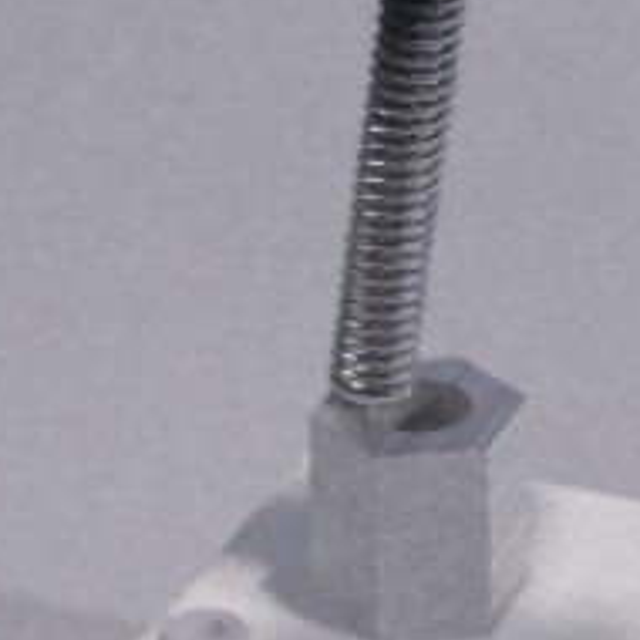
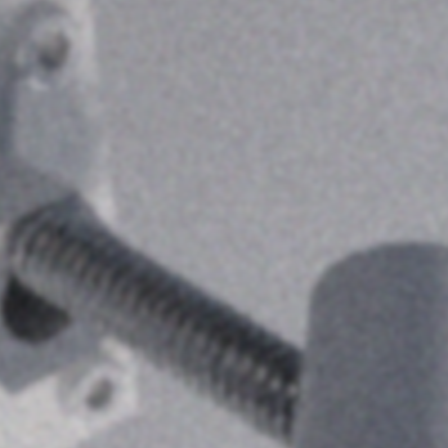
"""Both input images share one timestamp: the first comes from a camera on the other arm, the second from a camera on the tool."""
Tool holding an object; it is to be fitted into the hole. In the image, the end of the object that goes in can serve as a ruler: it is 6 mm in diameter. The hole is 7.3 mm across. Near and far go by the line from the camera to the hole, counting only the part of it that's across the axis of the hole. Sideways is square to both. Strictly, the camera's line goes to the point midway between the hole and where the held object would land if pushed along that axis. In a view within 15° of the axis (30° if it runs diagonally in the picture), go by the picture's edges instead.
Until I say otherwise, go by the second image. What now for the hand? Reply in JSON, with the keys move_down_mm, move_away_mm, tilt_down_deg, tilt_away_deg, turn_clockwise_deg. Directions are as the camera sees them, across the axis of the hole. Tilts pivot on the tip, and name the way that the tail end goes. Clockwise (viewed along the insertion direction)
{"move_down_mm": 2.8, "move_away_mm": 2.6, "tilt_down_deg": -2, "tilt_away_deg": -8, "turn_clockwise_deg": 0}
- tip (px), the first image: (369, 386)
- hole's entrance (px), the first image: (419, 405)
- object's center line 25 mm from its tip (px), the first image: (417, 41)
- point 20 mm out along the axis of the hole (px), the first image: (415, 128)
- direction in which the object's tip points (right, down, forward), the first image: [-0.13, 0.97, 0.22]
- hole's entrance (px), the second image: (45, 293)
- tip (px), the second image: (46, 246)
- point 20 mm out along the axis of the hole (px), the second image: (246, 407)
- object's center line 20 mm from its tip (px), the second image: (267, 381)
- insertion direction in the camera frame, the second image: [-0.74, -0.34, 0.58]
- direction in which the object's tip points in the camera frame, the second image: [-0.78, -0.42, 0.46]
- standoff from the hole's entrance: 0.05 cm
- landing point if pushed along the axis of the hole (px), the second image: (41, 244)
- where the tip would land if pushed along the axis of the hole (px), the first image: (369, 393)
